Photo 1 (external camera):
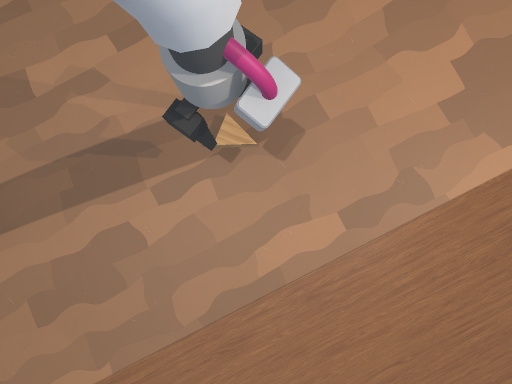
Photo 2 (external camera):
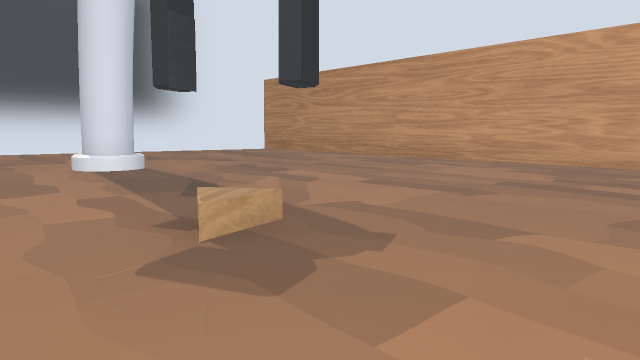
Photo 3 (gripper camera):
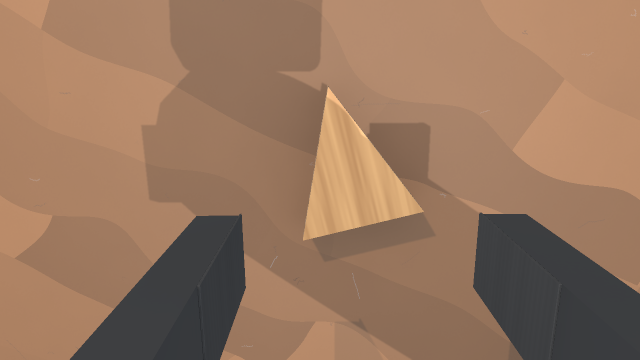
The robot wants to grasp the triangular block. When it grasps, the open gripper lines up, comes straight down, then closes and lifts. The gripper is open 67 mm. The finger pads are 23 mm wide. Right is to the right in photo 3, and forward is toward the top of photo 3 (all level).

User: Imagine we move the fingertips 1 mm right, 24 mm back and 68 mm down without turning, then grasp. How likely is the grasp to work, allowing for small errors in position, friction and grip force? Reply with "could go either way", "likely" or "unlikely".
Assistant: could go either way

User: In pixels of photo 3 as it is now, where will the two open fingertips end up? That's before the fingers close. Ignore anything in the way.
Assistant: (274, 240) and (421, 239)

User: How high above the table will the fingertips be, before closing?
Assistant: 7 mm
